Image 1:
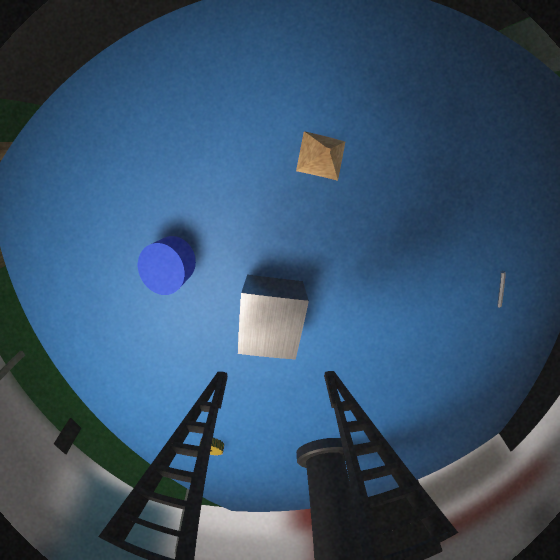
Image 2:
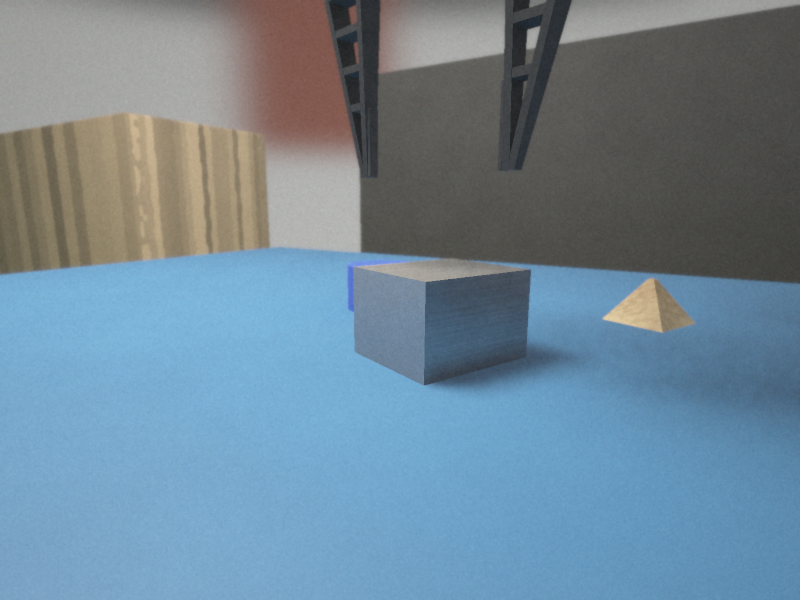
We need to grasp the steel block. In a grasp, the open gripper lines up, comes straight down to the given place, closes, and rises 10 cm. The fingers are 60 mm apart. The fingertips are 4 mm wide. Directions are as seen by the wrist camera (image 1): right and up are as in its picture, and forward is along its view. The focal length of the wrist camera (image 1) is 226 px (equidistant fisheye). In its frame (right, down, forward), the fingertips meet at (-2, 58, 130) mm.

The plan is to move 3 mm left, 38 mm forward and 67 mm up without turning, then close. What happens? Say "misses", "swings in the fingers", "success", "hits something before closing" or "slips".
misses

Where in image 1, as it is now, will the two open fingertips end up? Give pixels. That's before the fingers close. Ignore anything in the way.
(233, 268) and (313, 268)
